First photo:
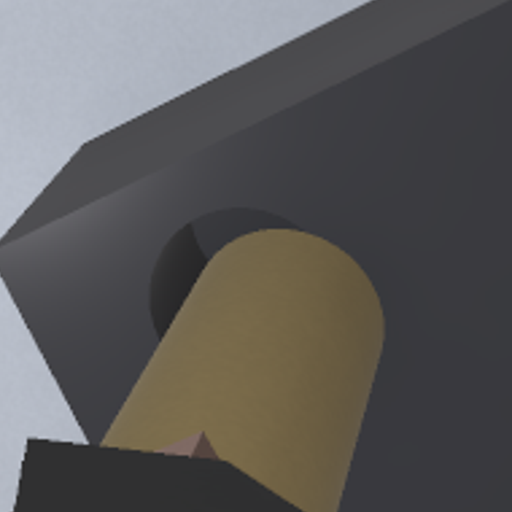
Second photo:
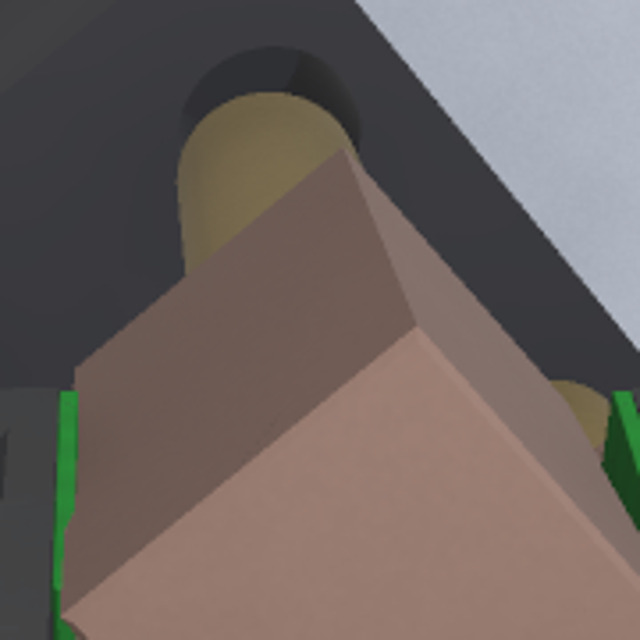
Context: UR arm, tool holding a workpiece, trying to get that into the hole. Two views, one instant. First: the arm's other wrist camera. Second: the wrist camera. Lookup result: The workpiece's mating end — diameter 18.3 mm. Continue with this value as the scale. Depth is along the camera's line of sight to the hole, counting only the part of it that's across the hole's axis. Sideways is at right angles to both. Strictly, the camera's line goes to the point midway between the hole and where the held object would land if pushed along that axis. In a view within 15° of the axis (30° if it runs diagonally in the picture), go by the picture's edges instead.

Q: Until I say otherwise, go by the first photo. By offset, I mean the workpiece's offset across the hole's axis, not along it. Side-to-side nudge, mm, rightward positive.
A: -4.4 mm

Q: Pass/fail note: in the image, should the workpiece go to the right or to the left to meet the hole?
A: To the left

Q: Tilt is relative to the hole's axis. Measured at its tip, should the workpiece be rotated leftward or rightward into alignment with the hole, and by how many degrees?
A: Leftward, 5°

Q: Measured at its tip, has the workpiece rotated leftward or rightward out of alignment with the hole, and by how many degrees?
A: Rightward, 5°

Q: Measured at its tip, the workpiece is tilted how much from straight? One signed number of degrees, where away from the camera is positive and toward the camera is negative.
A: -6°

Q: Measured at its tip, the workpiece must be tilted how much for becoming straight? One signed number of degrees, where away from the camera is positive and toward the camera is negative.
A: +6°

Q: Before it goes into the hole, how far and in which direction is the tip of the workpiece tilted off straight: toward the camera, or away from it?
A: 6° toward the camera
